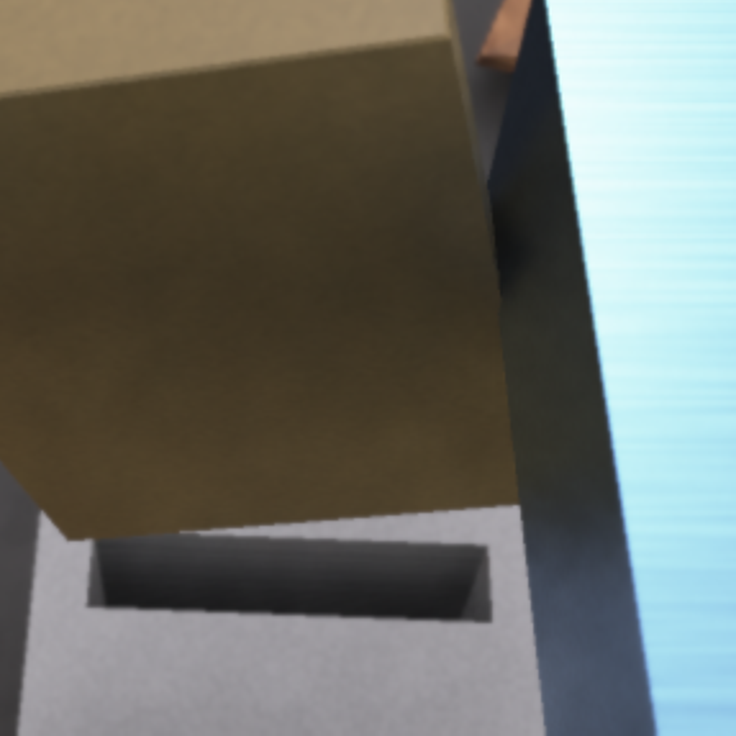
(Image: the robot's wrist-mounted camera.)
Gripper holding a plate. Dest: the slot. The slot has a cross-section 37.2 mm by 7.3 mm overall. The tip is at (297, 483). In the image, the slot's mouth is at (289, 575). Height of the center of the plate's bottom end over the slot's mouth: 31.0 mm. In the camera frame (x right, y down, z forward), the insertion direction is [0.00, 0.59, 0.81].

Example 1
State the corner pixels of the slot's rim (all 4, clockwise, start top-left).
(92, 530), (488, 544), (493, 623), (86, 607)
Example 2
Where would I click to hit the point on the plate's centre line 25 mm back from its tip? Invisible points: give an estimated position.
(227, 340)
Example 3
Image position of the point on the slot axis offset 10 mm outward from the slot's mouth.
(293, 538)
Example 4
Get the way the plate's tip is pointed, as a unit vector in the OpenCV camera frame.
[0.22, 0.58, 0.79]
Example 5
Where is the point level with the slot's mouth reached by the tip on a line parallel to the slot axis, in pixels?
(285, 610)
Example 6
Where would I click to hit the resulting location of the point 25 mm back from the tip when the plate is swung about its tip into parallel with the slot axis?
(312, 338)
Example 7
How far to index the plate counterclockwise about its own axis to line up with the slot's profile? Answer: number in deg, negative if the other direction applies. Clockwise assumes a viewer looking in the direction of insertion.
-2.2
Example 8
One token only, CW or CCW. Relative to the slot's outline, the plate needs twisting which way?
CW
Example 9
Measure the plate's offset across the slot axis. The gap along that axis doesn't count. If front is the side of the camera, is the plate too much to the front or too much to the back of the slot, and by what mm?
Too much to the front, 3 mm.
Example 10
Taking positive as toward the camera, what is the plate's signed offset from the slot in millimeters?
+3 mm
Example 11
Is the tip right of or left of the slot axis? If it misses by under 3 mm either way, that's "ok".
ok
